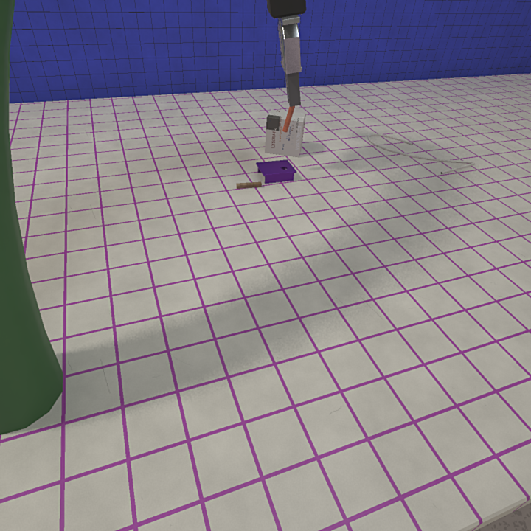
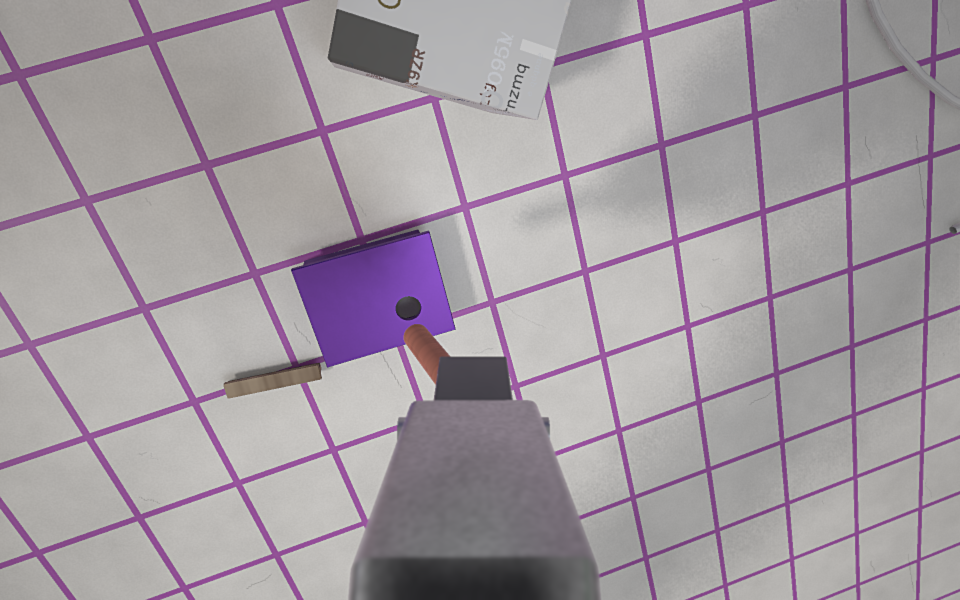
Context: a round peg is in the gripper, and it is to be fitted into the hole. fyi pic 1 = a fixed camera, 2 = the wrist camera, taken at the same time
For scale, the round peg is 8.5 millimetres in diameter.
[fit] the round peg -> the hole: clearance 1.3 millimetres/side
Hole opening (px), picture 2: (408, 308)
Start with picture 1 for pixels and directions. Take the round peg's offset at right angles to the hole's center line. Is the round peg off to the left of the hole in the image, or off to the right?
It's off to the left.
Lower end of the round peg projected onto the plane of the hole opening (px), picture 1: (281, 164)
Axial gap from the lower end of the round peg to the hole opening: 59.2 mm
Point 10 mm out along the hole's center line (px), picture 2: (410, 316)
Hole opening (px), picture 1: (283, 168)
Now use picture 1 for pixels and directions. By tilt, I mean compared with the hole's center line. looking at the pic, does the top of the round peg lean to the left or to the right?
right
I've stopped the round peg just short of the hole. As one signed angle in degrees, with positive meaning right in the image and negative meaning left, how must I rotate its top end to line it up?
-11.5°
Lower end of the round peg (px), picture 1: (284, 131)
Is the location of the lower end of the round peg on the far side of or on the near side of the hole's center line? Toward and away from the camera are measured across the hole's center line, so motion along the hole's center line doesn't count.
Far side
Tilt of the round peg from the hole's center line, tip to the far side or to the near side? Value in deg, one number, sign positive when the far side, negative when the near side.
-1.0
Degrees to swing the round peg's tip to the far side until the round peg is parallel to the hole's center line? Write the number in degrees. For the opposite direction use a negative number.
+1.0
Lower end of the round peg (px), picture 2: (415, 335)
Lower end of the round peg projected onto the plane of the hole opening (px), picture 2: (402, 282)
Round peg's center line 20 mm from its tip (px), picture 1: (288, 119)
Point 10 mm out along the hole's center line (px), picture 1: (284, 162)
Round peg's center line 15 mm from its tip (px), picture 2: (430, 354)
